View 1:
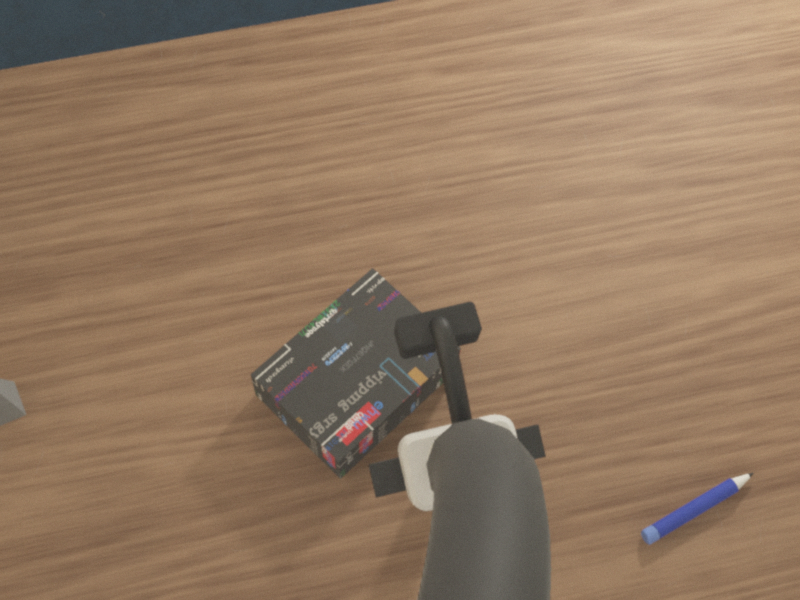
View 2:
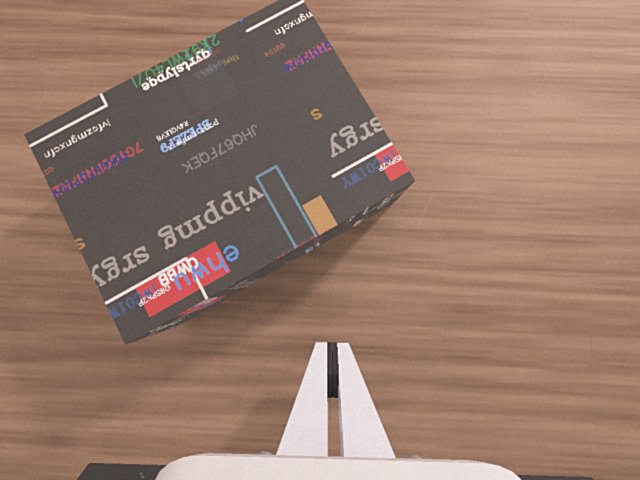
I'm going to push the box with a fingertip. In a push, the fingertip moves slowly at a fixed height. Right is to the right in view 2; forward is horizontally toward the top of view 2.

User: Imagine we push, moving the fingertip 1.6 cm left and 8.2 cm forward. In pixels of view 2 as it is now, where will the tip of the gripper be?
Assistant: (297, 176)

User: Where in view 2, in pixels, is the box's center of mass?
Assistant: (231, 173)

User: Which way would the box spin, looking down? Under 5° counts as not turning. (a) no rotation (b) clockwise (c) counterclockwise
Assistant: c
